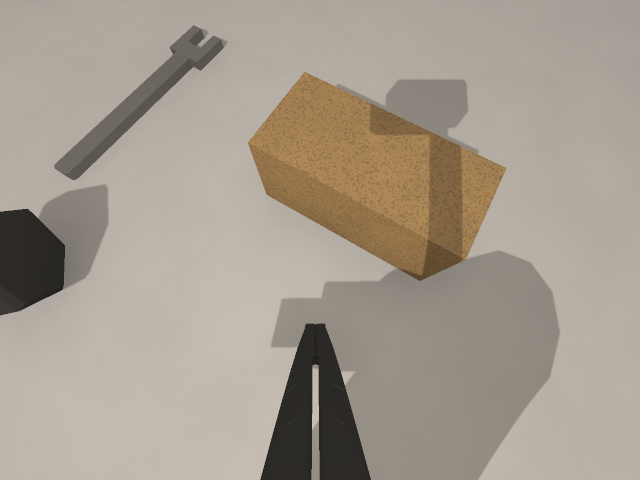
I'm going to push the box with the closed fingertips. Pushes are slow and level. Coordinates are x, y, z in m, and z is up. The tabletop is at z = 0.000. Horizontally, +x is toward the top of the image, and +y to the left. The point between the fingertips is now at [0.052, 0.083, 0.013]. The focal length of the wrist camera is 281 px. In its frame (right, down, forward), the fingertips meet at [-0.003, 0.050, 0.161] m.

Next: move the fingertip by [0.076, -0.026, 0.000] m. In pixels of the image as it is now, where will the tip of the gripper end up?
[355, 207]

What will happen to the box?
It slides along with almost no turn.

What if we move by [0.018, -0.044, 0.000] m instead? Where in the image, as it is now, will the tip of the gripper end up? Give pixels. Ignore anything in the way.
[390, 295]

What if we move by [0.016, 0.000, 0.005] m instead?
[315, 299]

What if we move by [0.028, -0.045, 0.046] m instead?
[415, 261]

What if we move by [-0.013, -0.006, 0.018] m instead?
[327, 355]

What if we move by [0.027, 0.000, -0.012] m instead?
[315, 284]
